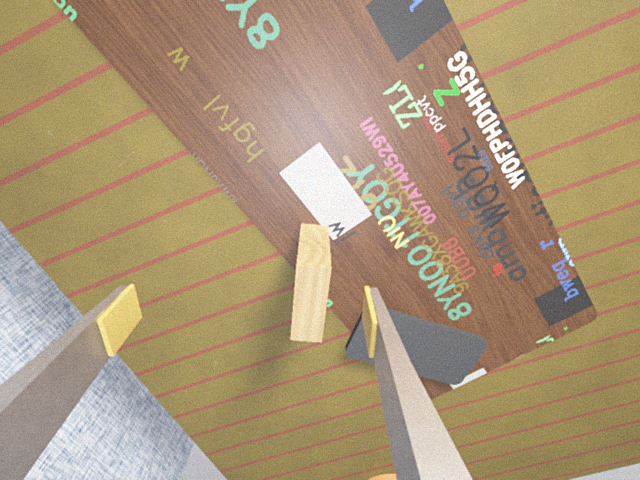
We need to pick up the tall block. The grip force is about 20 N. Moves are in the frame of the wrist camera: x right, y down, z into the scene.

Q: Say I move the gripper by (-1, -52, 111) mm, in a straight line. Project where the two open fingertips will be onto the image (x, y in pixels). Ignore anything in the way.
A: (213, 208) and (344, 209)

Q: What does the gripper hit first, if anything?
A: Nothing
